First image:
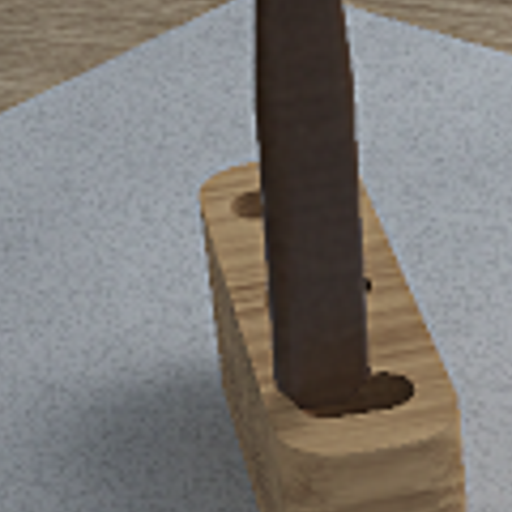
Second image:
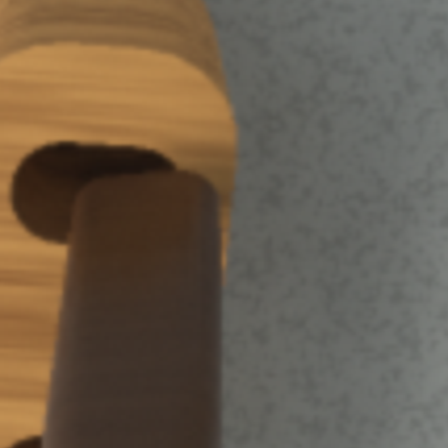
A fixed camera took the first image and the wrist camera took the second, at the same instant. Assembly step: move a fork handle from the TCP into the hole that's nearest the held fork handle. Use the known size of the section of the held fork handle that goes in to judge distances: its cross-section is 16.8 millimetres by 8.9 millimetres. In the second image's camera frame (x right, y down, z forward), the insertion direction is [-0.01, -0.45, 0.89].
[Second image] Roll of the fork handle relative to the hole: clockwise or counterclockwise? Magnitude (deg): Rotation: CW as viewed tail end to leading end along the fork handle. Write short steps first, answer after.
Across its leading end, its midline runs from x=104, y=198 to x=191, y=192
Matched to the hole, that would run from x=104, y=191 to x=190, y=199
So it's rolled about 10° counterclockwise
Final answer: Counterclockwise, 10°
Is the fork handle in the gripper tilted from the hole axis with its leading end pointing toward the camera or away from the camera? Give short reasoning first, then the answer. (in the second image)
Leading end at x=147, y=195
50 mm back along its center line: x=134, y=402
If it were straight, that would be at x=162, y=365
The difference has a component of 36.2 px away from the camera
At about 9.51 px/mm, that's 36.2 / 9.51 = 3.8 mm
Its tail end leans asin(3.8 / 50) = 4° that way, so its leading end points toward the camera
Final answer: Toward
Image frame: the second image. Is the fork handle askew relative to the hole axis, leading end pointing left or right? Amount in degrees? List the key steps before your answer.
Leading end at x=147, y=195
50 mm back along its center line: x=134, y=402
If it were straight, that would be at x=162, y=365
The difference has a component of 30.2 px left
At about 10.48 px/mm, that's 30.2 / 10.48 = 2.9 mm
Its tail end leans asin(2.9 / 50) = 3° that way, so its leading end points right
Final answer: Right, 3°
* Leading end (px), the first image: x=323, y=399
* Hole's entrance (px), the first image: x=355, y=395
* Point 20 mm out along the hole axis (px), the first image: x=345, y=294
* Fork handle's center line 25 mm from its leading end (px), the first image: x=315, y=266
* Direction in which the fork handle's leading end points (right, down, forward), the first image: [0.08, 0.91, 0.40]
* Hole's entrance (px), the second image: x=98, y=195
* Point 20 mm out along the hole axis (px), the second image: x=100, y=256
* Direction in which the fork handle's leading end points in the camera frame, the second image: [0.04, -0.52, 0.86]
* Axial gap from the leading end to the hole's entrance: 0.6 mm
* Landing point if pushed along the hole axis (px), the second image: x=147, y=193
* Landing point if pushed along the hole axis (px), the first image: x=324, y=402
